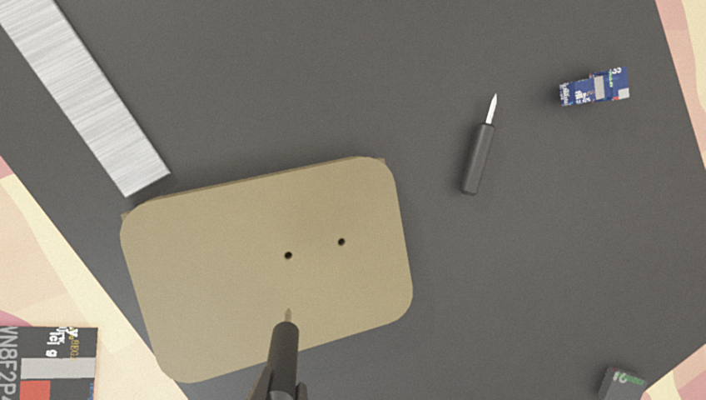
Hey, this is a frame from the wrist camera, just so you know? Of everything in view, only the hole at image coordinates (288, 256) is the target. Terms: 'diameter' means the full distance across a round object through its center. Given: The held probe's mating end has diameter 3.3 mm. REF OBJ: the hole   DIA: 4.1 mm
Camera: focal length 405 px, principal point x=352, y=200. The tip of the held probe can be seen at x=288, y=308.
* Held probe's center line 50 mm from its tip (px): x=279, y=386
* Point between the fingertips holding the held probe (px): x=281, y=379
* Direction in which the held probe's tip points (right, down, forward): [-0.09, -0.25, 0.96]
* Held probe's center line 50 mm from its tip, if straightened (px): x=304, y=368
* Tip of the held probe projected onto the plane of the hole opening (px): x=283, y=286
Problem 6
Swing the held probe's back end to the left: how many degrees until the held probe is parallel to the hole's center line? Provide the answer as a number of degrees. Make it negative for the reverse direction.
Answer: -10.6
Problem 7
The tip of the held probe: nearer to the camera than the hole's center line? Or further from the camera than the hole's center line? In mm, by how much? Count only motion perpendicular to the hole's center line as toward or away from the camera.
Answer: Further, 15 mm
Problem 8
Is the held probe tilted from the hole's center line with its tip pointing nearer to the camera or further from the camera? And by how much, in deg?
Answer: Nearer, 4.2°
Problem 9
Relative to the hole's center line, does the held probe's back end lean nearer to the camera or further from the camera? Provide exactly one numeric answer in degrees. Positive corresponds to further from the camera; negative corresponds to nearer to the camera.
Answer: 4.2
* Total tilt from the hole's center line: 11.4°
